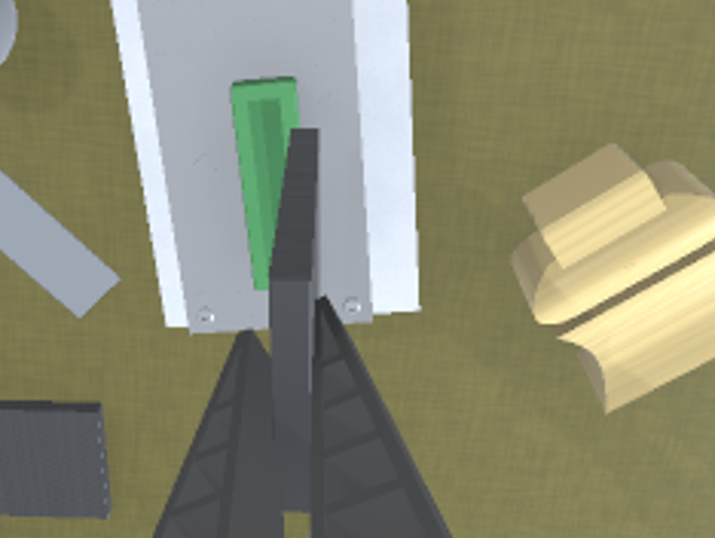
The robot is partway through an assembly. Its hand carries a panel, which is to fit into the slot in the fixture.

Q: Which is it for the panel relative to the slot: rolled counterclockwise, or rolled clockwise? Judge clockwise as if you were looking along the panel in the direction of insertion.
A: clockwise
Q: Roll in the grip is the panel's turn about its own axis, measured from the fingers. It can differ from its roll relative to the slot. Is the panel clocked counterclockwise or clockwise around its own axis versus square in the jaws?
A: clockwise
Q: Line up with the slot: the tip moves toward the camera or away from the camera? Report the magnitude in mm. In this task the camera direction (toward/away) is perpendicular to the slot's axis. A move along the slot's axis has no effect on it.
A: toward, 1 mm
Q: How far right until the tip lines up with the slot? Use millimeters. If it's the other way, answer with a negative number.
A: -9
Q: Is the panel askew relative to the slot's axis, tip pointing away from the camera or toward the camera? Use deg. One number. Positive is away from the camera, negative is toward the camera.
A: -2
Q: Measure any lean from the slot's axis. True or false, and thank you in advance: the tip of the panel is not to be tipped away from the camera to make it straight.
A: False
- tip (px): x=305, y=220
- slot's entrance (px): x=273, y=191
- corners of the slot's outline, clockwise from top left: x=247, y=101, x=279, y=98, x=297, y=275, x=267, y=277
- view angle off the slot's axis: 18°
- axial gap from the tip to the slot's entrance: 15 mm
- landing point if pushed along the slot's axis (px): x=307, y=201
